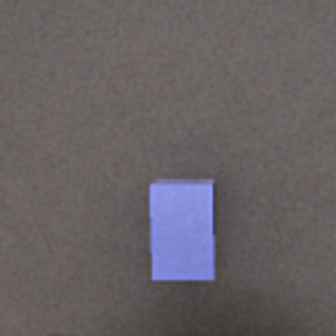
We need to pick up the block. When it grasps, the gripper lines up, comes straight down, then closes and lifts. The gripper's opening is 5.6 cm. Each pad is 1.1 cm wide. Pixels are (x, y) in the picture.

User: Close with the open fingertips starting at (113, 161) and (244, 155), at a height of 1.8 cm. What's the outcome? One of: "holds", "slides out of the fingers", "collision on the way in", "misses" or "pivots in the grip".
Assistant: misses
